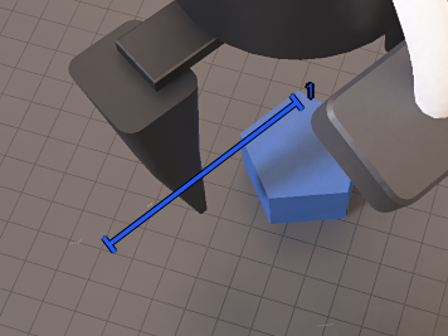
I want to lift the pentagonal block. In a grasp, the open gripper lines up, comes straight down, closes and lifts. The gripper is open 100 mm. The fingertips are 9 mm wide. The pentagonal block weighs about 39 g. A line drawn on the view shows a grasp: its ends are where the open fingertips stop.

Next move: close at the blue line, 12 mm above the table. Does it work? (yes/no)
no
